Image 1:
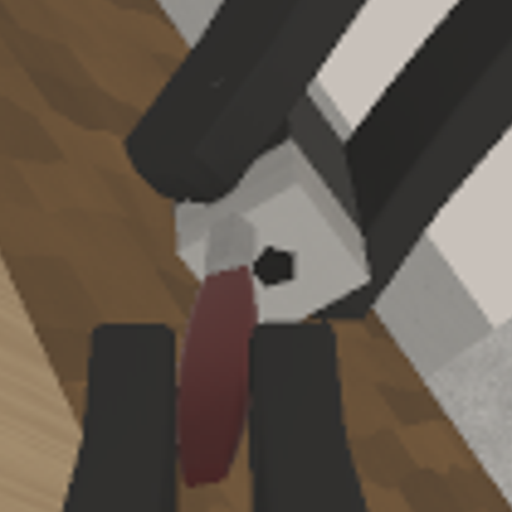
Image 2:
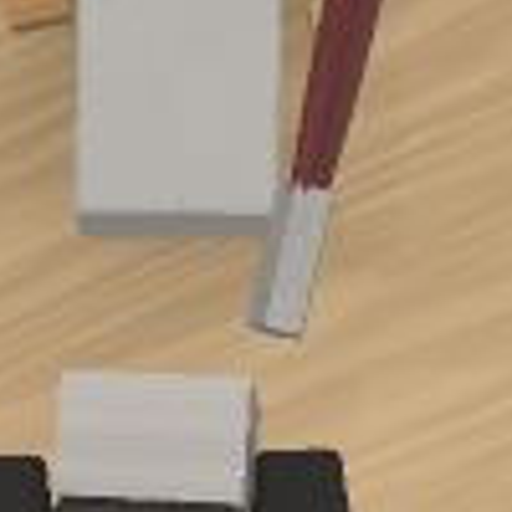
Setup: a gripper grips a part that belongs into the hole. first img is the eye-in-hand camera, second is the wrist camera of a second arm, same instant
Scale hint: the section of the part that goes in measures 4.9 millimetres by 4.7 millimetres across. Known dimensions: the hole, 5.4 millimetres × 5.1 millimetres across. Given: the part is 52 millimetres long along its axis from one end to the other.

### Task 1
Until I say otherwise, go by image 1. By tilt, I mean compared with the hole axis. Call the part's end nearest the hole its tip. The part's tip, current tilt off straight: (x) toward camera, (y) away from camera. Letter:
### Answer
y
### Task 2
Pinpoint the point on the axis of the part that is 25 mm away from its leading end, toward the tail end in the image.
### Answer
(221, 335)
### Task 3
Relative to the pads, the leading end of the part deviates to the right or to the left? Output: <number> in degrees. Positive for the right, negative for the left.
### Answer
3
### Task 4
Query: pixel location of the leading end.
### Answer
(233, 232)
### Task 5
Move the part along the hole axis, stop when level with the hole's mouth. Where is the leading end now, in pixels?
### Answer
(231, 208)
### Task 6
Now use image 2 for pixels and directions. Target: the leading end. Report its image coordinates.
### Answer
(275, 332)
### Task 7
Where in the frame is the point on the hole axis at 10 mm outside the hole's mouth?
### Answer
(171, 268)
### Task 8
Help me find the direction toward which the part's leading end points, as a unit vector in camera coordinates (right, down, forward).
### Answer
[-0.23, 0.97, -0.03]
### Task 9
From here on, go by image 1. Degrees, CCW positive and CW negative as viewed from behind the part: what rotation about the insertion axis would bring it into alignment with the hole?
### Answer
18°
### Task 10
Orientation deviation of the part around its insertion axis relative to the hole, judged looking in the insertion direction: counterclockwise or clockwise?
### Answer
clockwise
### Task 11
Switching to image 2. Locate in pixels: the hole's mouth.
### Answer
(164, 388)
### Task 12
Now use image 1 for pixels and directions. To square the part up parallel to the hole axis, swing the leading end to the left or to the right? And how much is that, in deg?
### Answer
4° left
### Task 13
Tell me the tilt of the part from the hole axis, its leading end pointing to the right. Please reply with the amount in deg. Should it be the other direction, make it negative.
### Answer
4
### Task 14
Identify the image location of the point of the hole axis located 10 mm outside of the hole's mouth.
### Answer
(280, 317)
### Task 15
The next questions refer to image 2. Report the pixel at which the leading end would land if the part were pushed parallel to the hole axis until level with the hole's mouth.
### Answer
(272, 392)
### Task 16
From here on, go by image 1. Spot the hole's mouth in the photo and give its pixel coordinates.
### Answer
(274, 266)
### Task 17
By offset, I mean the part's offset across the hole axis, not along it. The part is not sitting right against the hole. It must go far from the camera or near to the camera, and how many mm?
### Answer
Far from the camera, by 8.0 mm.
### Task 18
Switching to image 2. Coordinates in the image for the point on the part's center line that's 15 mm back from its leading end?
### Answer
(316, 155)
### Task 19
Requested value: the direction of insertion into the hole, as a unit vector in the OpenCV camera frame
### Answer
[-0.06, 1.00, -0.06]
